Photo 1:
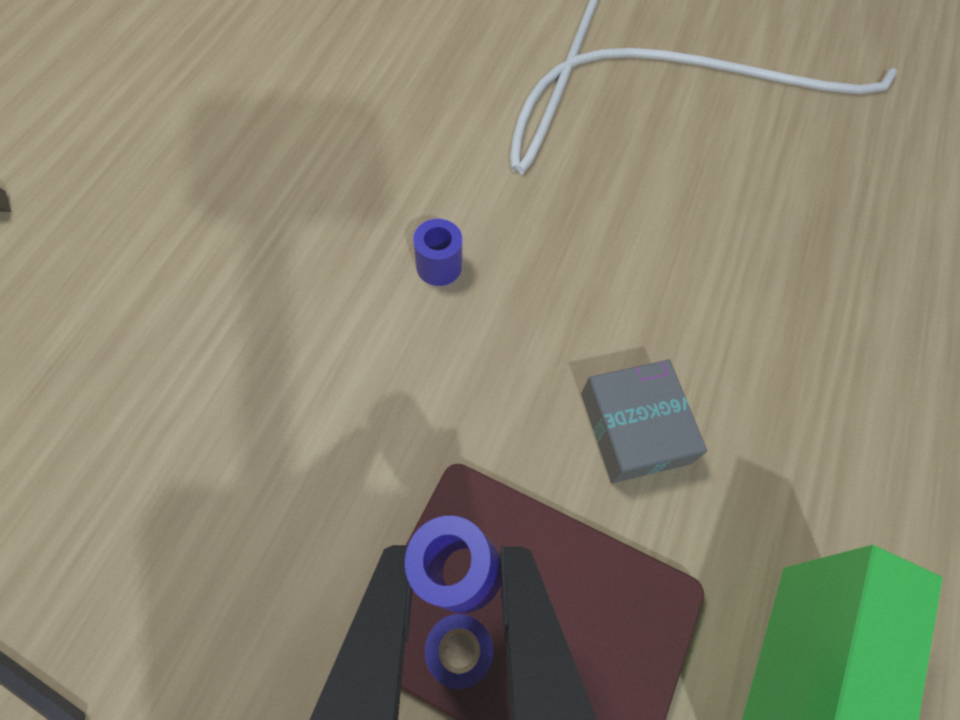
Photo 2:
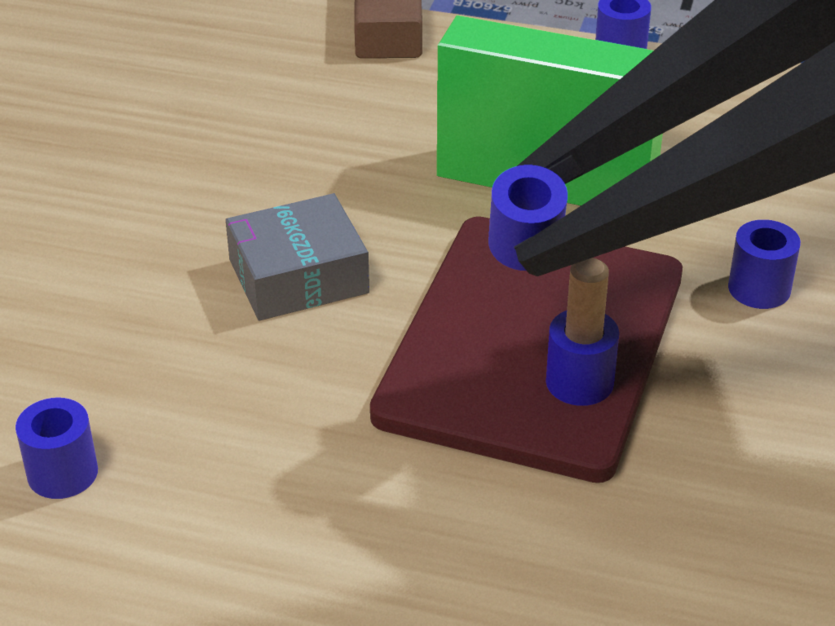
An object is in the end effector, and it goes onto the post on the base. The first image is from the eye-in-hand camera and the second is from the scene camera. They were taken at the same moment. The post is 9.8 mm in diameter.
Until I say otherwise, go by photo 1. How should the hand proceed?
Tilt the object's rear end 12° right, pivoting on its leading end. Shift the object 1.0 mm left and 16.8 mm down in the image. Then push it straight on.
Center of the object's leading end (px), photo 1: (464, 571)
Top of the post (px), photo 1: (459, 650)
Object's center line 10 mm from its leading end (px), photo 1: (455, 565)
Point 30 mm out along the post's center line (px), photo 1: (460, 649)
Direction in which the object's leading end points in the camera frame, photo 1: [0.18, 0.43, 0.89]
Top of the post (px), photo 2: (589, 266)
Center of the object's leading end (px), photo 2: (524, 242)
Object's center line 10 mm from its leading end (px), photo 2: (527, 216)
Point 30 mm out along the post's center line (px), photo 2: (598, 170)
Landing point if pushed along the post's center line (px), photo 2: (523, 269)
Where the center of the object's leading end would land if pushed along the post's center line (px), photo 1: (464, 575)
